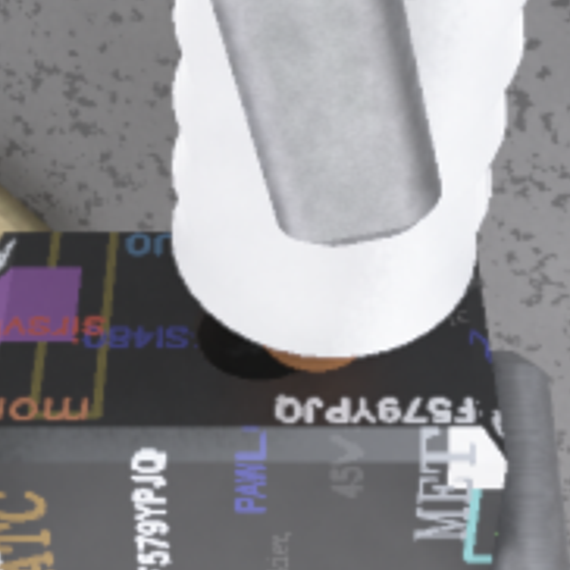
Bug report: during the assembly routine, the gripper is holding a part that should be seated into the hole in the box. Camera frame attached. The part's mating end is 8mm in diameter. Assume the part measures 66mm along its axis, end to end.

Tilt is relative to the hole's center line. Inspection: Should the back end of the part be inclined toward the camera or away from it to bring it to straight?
The back end should be inclined 7° away from the camera.

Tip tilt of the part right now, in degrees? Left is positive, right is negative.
+3°

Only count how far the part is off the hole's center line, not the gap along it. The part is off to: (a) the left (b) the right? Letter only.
b
